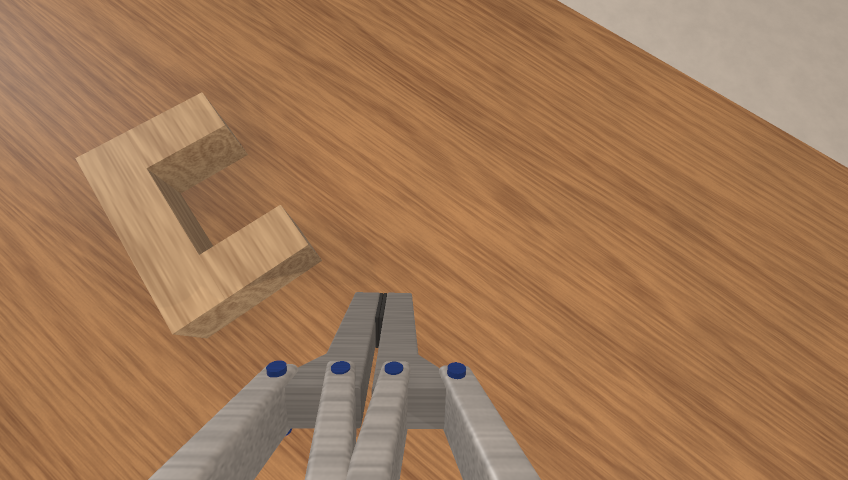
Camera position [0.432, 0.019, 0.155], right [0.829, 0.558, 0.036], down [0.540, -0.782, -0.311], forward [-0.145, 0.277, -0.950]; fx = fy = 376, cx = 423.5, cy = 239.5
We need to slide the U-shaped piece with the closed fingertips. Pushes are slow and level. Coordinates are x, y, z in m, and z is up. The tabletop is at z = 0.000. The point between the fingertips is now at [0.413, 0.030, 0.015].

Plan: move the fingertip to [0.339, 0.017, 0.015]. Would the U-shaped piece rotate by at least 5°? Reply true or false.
false
